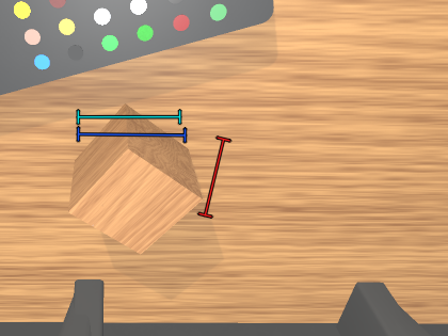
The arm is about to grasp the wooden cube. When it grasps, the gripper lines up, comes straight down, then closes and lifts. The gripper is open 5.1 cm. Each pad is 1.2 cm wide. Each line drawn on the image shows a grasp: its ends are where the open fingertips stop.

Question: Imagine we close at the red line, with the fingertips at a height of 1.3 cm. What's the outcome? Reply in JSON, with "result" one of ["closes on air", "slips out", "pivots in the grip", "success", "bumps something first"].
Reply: {"result": "closes on air"}
